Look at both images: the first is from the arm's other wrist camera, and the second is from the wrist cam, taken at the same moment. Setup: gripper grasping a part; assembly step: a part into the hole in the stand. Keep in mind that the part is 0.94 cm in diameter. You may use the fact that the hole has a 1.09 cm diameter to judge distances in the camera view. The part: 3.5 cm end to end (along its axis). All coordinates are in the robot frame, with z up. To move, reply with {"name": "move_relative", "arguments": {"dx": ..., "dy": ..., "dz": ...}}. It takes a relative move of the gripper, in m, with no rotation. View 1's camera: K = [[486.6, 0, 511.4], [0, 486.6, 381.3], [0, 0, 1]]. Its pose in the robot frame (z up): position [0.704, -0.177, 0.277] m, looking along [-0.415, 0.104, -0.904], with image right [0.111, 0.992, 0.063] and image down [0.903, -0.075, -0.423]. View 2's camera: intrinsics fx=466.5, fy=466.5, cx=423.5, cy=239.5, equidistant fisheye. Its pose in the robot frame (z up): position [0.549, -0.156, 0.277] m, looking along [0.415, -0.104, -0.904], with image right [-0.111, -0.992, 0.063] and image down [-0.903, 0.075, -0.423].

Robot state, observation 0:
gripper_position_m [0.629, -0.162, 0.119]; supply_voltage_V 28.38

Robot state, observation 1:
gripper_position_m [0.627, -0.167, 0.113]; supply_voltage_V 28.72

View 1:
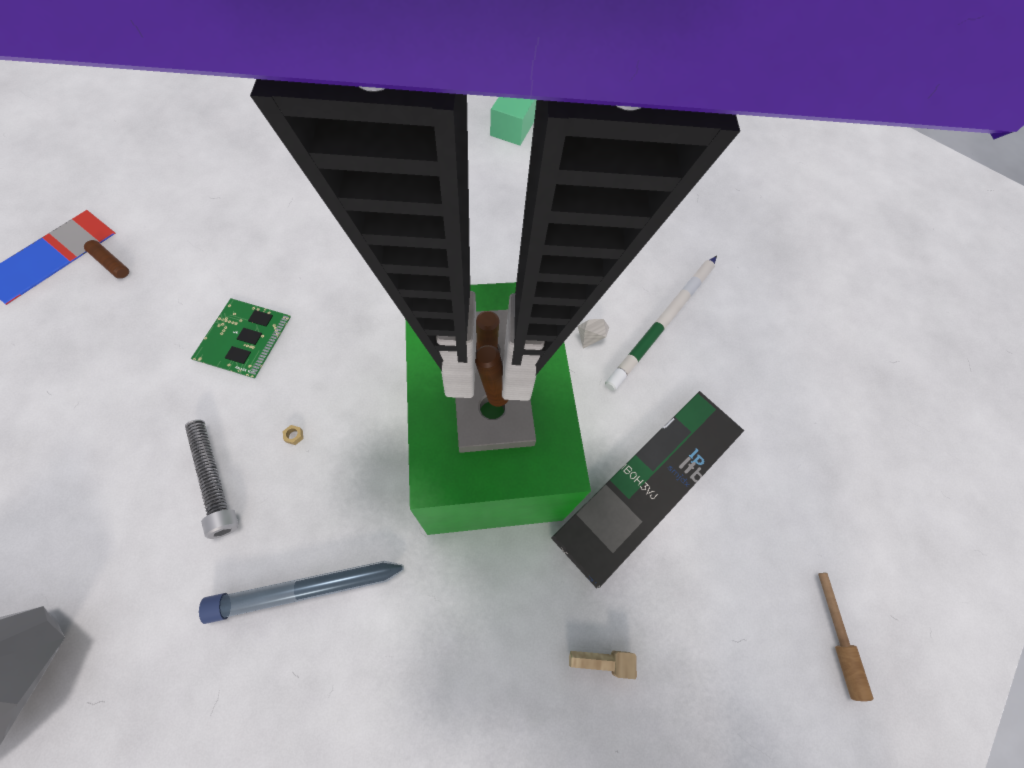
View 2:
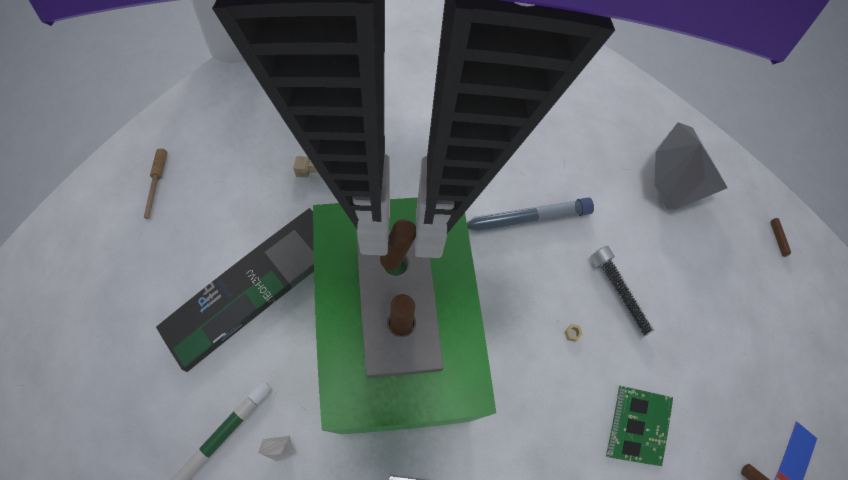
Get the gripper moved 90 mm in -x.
{"name": "move_relative", "arguments": {"dx": -0.090, "dy": 0.000, "dz": 0.000}}
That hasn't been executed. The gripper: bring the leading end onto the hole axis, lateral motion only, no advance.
{"name": "move_relative", "arguments": {"dx": 0.001, "dy": -0.003, "dz": 0.000}}
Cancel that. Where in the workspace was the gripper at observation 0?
[0.629, -0.162, 0.119]
